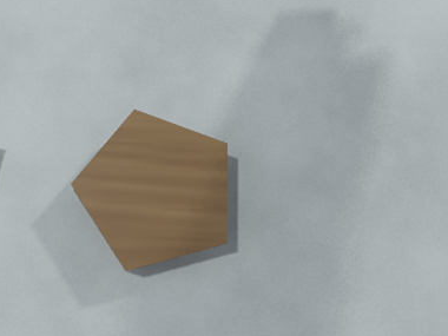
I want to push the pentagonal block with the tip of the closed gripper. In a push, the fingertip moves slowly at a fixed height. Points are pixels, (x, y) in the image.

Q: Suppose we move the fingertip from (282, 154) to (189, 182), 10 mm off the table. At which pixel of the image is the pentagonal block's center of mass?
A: (155, 192)

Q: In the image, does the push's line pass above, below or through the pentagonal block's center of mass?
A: Through it

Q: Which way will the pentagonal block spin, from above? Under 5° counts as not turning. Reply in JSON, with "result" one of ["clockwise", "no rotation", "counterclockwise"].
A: {"result": "no rotation"}
